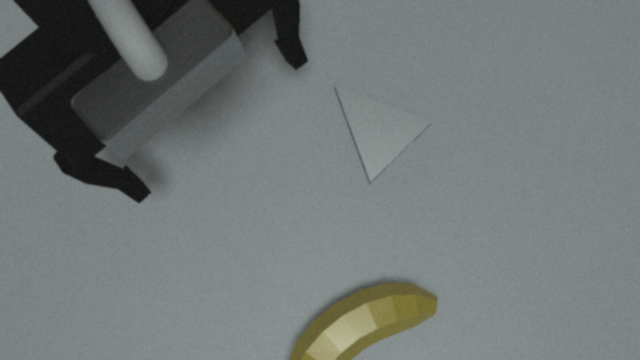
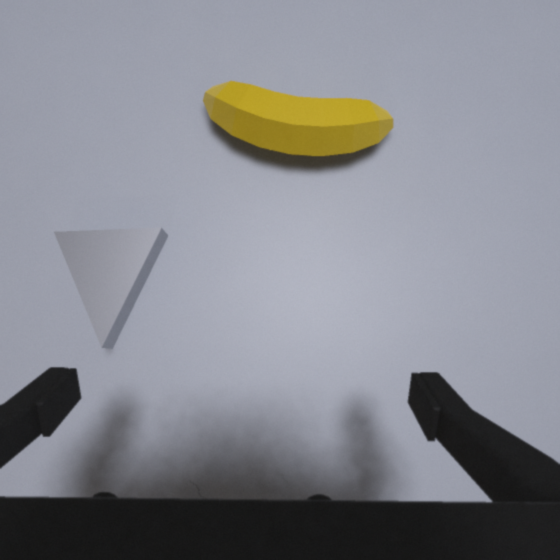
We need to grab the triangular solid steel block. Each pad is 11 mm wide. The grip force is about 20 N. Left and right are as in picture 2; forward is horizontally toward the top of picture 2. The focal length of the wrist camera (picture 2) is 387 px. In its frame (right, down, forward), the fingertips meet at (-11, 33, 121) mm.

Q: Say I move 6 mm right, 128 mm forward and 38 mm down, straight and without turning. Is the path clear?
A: Yes.

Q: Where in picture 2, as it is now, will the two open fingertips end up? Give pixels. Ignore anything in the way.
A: (161, 102) and (375, 105)

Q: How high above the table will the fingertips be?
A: 37 mm

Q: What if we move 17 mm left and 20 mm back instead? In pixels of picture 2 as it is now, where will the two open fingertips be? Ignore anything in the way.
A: (15, 451) and (356, 456)

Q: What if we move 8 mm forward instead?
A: (82, 355) and (406, 359)

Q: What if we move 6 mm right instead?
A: (100, 382) and (428, 387)

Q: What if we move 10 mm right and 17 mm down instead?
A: (132, 380) and (422, 384)

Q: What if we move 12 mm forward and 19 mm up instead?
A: (50, 341) and (428, 346)

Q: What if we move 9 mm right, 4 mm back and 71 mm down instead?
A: (168, 384) and (379, 387)

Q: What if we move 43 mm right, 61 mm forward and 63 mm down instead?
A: (241, 252) and (444, 255)
